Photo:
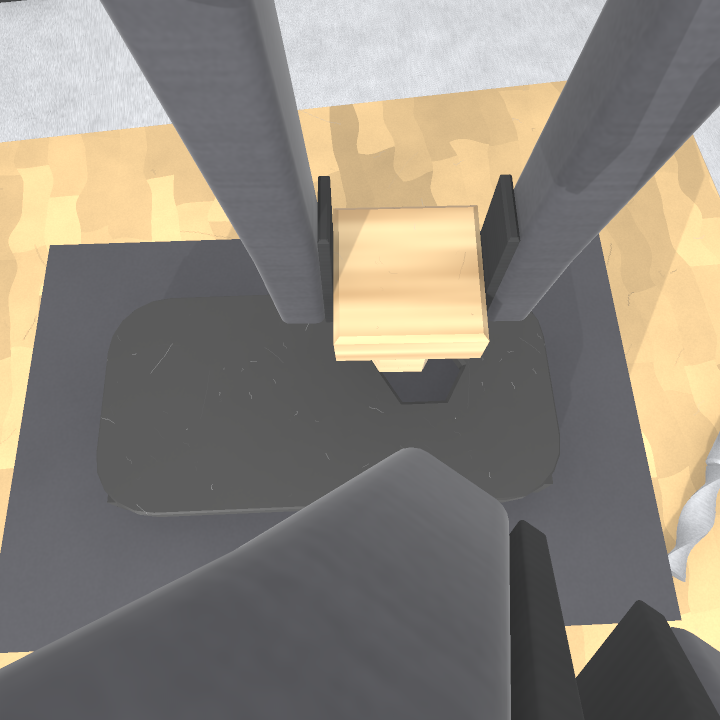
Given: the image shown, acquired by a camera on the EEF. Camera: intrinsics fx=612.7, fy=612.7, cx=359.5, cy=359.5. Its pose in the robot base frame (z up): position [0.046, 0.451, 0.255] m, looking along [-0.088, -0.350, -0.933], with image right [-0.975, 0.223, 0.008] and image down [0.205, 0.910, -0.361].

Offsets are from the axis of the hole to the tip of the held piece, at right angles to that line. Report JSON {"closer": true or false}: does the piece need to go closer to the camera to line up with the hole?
{"closer": true}
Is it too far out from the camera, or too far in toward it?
Too far out from the camera, 2.3 mm.
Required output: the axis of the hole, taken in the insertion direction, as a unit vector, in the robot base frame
[0.00, 0.00, -1.00]
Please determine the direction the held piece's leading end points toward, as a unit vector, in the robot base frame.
[-0.03, -0.05, -1.00]
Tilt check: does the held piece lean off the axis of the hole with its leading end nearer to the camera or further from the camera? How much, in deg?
4 degrees further
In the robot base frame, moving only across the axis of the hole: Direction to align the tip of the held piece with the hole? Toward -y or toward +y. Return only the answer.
+y
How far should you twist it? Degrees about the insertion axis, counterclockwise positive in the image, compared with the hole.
+2
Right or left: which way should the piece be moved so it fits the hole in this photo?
right
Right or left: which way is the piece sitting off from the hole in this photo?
left
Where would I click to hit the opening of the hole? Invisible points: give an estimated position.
(421, 365)
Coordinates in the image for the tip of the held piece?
(399, 337)
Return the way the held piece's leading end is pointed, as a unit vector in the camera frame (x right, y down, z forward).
[0.01, 0.30, 0.95]
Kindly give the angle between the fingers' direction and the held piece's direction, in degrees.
4
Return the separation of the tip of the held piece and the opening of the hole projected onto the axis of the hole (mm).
7.6
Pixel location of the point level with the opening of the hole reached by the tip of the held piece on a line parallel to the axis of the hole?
(396, 350)
